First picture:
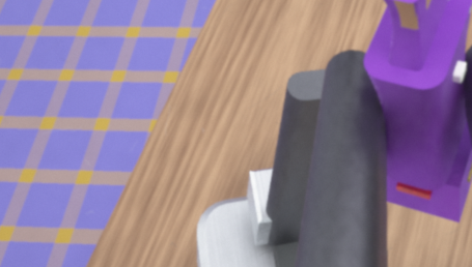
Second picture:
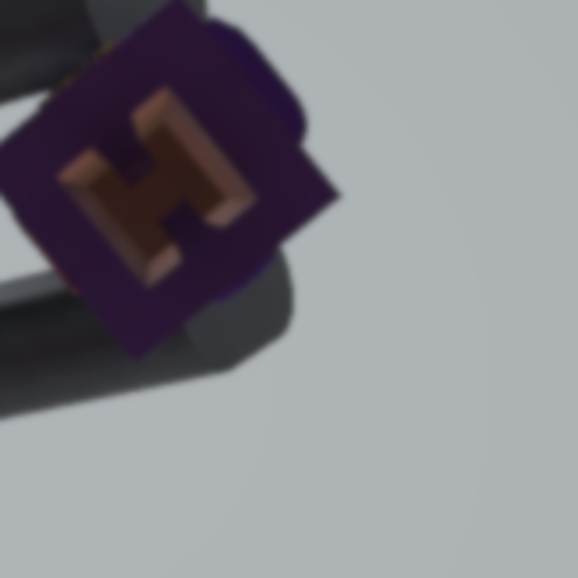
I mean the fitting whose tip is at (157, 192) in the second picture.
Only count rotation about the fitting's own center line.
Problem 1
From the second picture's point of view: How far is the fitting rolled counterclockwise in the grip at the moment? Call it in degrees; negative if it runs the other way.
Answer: 22
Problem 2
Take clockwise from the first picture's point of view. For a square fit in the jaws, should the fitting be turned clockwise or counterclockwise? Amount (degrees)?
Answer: 22° counterclockwise
